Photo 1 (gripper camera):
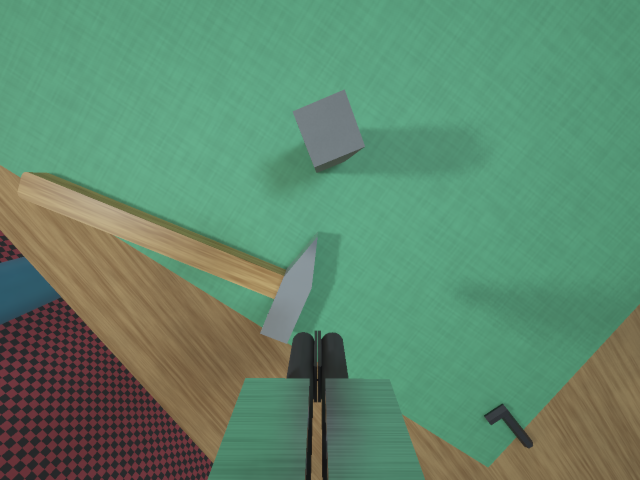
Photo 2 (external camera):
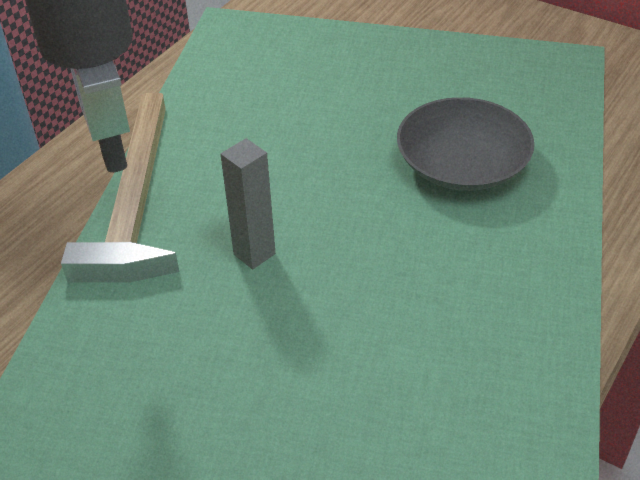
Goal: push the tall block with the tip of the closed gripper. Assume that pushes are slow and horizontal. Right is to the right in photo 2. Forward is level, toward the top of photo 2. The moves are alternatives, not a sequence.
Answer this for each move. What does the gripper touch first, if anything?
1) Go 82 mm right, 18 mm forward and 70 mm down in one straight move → The tall block
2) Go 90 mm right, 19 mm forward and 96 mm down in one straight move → The tall block
